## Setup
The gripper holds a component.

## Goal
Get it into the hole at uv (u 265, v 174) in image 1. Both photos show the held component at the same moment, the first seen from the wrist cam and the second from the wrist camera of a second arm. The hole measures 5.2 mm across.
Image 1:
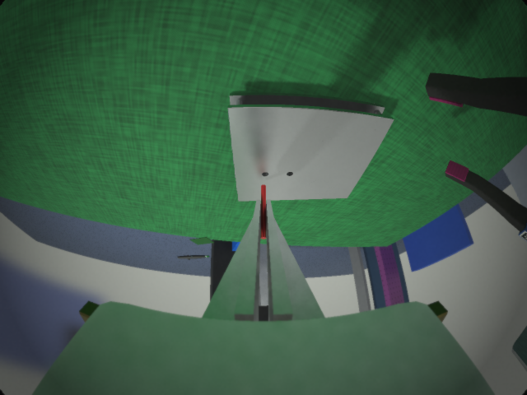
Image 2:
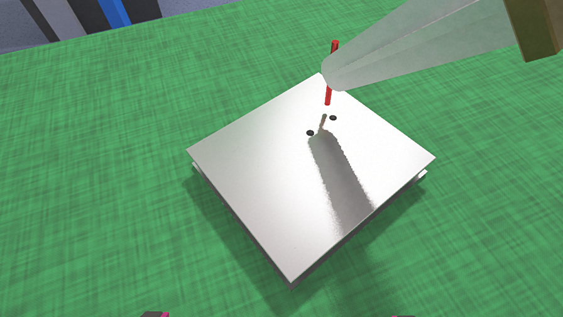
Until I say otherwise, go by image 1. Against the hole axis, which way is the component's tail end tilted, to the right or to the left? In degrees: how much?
Left, 3 deg
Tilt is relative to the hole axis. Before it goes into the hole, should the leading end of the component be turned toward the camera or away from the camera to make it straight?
away
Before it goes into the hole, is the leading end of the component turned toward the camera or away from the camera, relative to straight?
toward
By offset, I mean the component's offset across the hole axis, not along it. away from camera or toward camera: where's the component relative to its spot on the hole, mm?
away from camera, 7.5 mm
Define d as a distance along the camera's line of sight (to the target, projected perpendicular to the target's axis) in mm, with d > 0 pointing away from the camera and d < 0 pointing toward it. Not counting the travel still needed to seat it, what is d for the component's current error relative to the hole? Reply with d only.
7.5
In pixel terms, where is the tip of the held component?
(263, 185)
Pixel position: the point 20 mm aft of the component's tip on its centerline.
(263, 207)
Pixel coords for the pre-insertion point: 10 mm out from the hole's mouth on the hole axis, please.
(266, 184)
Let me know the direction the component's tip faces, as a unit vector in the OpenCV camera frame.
[0.00, -0.86, 0.51]
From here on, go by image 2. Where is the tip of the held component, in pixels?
(327, 104)
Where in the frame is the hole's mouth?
(332, 117)
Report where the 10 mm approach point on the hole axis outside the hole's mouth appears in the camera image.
(334, 106)
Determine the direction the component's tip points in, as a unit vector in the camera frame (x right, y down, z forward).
[0.01, 0.63, 0.78]
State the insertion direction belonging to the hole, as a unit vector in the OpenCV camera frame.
[0.03, 0.58, 0.81]
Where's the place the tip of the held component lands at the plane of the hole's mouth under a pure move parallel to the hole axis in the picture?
(326, 110)
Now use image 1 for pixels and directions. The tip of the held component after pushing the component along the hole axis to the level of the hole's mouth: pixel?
(263, 180)
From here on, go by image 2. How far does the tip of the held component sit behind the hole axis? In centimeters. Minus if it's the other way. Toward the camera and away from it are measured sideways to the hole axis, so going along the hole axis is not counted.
0.61
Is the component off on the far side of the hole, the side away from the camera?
Yes
